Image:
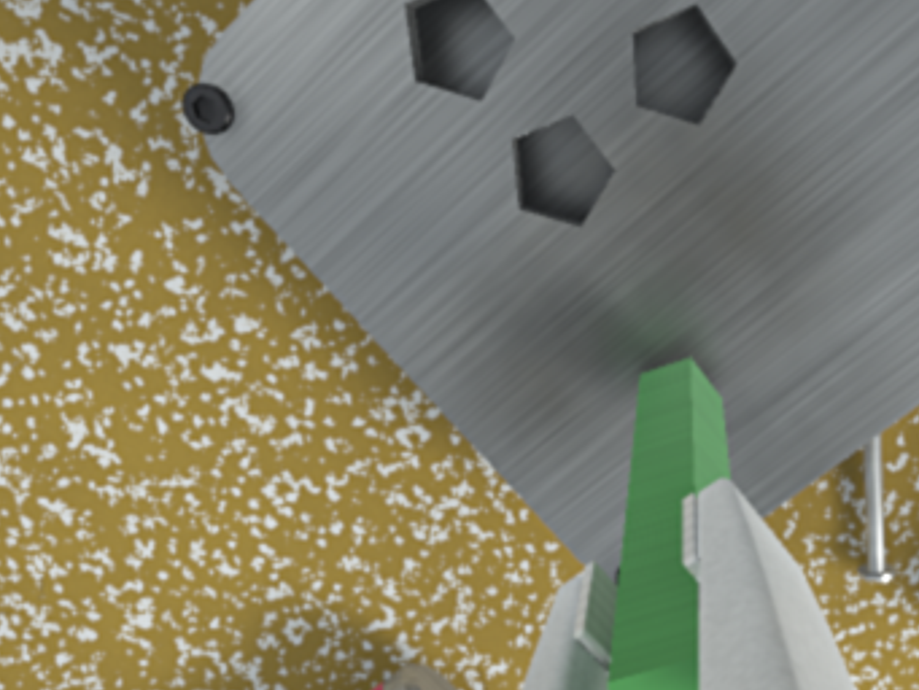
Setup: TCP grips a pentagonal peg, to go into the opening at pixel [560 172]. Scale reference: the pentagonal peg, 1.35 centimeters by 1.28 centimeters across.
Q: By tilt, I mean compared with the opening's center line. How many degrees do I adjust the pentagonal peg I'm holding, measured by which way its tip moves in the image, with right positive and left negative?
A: -2°
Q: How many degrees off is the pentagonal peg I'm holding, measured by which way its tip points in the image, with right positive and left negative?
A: 2°
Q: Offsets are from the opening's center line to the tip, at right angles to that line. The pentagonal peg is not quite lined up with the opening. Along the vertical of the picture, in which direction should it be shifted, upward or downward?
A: Upward
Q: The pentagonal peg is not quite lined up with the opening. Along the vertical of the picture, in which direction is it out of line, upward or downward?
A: Downward
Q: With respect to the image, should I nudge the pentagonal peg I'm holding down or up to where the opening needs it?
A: up
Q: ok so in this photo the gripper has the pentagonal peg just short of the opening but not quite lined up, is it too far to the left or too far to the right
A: too far to the right
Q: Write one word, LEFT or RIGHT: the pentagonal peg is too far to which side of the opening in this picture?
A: RIGHT
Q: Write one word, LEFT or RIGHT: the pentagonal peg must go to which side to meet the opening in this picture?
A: LEFT
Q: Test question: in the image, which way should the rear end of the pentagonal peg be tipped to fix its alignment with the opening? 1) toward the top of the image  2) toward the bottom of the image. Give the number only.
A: 1
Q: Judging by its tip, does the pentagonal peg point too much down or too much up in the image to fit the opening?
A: up
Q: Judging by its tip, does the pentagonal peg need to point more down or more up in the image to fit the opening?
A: down
